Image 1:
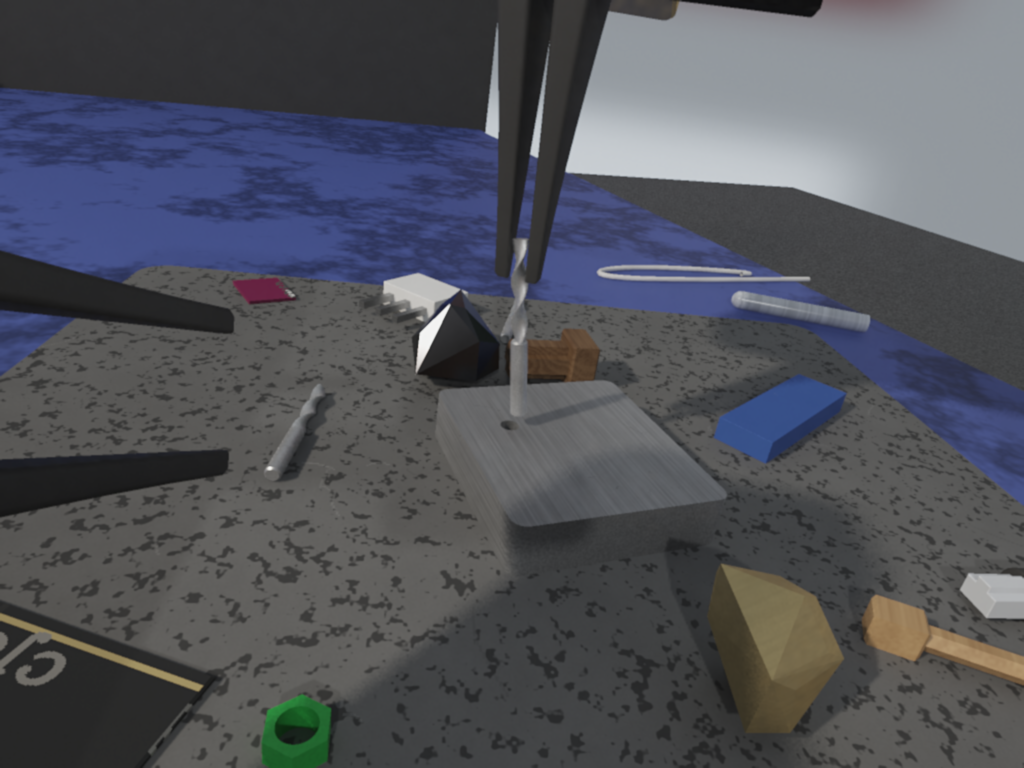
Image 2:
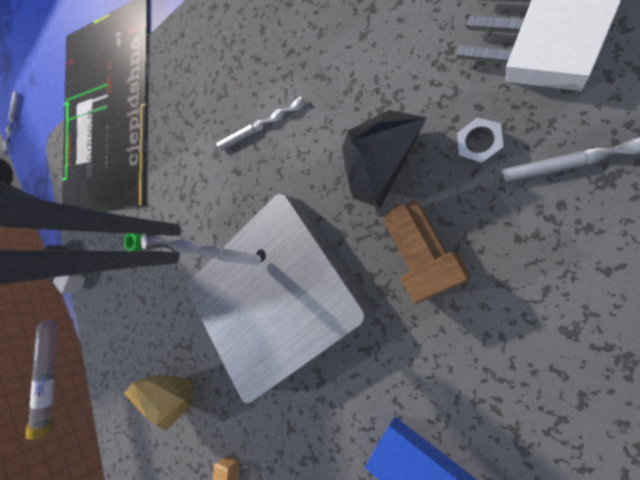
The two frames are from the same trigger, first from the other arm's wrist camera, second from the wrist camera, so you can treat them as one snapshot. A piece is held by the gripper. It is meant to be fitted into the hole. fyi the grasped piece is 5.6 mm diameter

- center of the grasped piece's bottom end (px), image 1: (518, 414)
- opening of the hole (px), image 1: (509, 425)
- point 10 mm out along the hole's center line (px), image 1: (513, 400)
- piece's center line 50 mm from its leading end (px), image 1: (519, 273)
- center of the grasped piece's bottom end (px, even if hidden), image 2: (257, 260)
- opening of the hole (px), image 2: (260, 255)
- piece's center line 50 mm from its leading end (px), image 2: (171, 245)
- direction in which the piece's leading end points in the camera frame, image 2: [0.47, 0.16, 0.87]
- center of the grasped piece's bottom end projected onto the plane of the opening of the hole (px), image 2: (262, 260)
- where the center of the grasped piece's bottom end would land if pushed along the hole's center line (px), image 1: (516, 425)
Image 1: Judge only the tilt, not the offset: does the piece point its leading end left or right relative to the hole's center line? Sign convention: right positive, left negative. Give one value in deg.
7
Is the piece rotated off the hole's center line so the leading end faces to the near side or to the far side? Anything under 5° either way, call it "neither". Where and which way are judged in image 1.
neither
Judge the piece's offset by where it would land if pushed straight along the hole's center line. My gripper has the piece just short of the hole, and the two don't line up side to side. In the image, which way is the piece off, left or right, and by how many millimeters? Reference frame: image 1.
Right, 2.5 mm
